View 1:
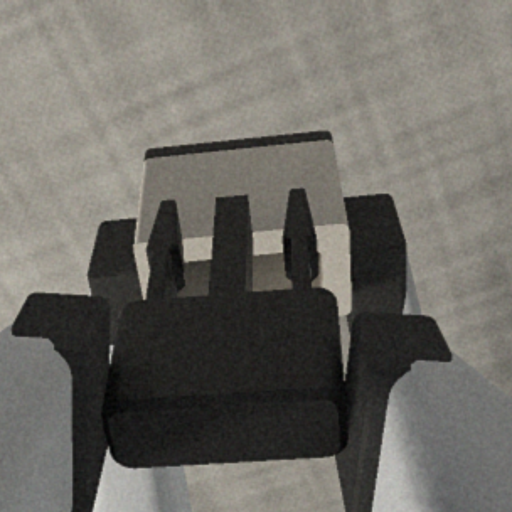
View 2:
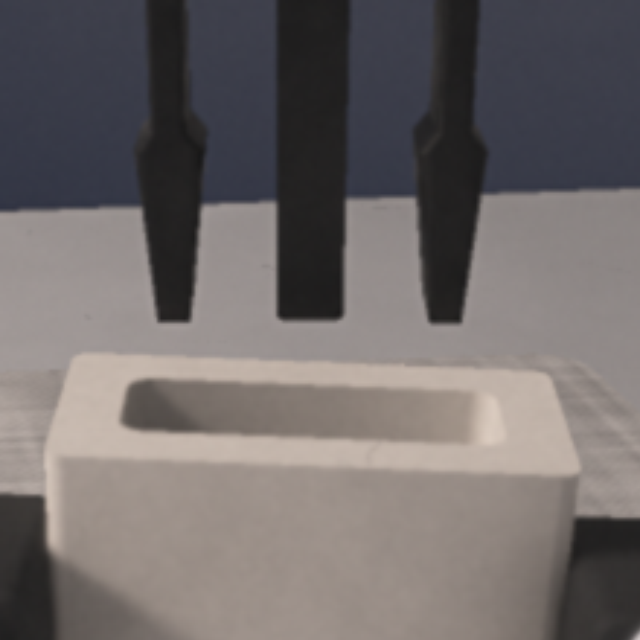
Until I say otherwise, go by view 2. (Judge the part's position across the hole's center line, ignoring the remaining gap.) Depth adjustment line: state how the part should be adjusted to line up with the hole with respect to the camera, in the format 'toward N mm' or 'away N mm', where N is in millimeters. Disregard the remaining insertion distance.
toward 12.9 mm
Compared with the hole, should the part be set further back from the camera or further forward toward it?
Further forward
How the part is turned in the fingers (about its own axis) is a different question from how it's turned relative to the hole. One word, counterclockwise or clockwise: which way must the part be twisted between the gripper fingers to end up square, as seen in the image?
clockwise
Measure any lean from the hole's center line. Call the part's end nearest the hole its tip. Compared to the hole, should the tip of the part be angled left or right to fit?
Left.
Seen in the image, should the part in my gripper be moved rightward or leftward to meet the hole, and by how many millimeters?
Rightward, 0.6 mm
